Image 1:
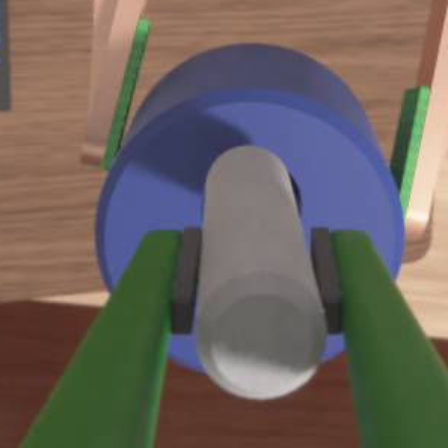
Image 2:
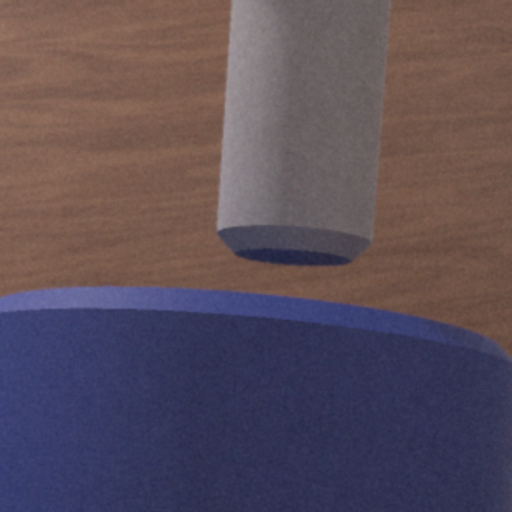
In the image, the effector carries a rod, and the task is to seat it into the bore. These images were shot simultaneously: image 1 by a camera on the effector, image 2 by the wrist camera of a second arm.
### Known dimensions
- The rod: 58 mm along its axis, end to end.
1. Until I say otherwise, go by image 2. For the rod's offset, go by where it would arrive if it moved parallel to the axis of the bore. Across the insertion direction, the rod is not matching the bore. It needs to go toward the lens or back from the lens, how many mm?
Back from the lens, 6 mm.

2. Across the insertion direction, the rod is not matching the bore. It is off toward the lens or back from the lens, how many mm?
Toward the lens, 6 mm.

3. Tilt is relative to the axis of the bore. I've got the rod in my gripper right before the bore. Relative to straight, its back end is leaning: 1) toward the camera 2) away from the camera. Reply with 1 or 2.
1

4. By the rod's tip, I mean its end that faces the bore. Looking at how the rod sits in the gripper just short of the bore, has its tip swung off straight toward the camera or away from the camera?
Its tip has swung 5° away from the camera.

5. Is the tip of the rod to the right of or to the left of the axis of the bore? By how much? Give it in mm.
Right, 2 mm

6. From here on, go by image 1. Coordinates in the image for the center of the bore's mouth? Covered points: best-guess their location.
[251, 205]

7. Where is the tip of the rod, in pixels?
[247, 184]

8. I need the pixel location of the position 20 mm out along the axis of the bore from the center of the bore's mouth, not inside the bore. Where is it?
[250, 255]

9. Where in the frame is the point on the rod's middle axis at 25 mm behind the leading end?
[252, 234]

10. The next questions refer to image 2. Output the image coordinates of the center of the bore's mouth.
[263, 330]

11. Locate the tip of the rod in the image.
[292, 258]

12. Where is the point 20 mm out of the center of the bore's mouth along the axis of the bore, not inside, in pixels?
[280, 124]

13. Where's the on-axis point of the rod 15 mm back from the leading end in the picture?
[305, 87]

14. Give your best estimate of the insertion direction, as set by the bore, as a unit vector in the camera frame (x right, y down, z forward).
[-0.08, 1.00, -0.01]

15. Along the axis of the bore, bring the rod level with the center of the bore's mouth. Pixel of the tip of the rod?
[287, 322]

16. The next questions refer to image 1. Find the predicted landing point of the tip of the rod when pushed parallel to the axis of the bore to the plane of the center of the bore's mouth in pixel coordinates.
[248, 171]

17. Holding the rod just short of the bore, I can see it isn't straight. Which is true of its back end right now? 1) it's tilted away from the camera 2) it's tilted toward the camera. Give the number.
2
